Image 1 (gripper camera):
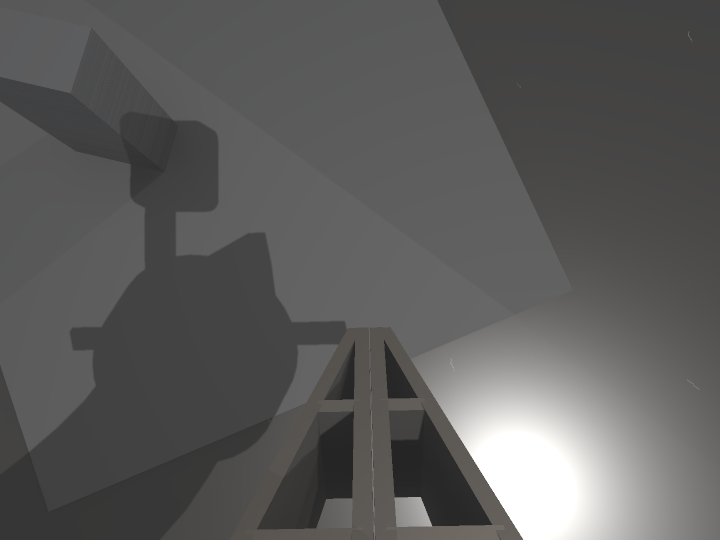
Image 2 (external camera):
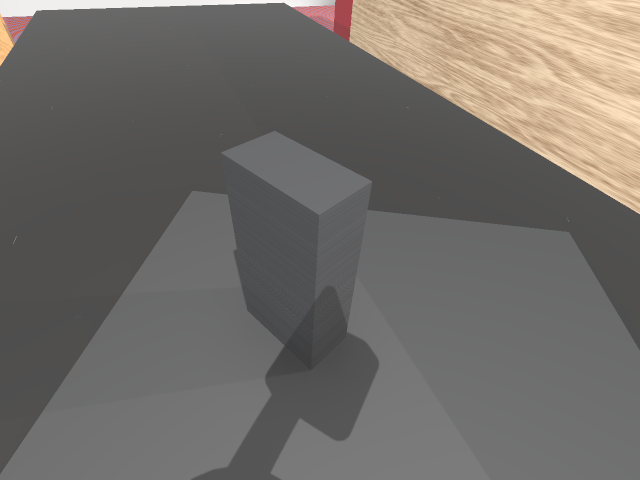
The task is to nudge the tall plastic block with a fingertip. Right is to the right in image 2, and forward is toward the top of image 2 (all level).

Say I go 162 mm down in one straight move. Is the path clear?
Yes
